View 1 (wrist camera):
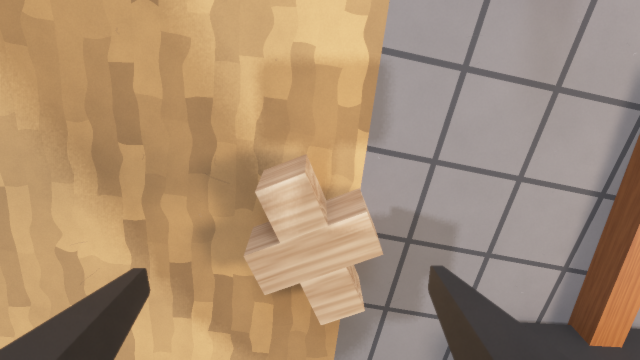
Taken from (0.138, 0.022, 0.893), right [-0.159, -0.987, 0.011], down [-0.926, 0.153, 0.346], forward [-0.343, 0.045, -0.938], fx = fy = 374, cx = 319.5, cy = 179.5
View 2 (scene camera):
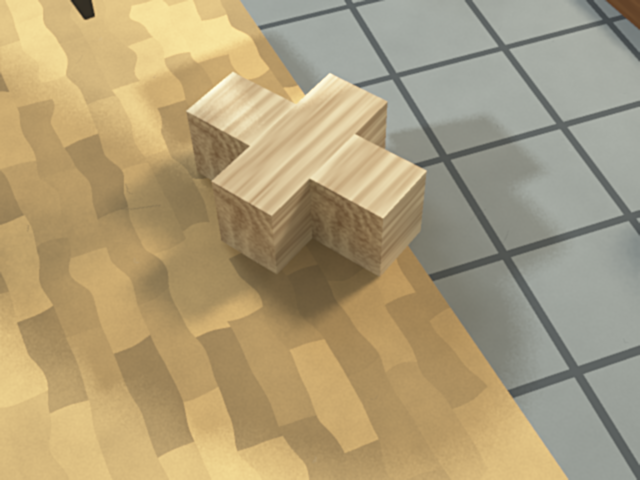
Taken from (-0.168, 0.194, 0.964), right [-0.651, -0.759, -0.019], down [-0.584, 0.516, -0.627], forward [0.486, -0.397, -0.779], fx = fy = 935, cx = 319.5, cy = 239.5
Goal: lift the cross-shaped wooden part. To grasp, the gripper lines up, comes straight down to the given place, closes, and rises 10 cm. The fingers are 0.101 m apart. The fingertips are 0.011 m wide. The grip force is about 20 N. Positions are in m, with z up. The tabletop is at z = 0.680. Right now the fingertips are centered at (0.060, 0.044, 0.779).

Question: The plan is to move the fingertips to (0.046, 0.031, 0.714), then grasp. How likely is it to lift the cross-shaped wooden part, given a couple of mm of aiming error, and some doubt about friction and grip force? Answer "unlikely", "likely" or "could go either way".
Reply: could go either way
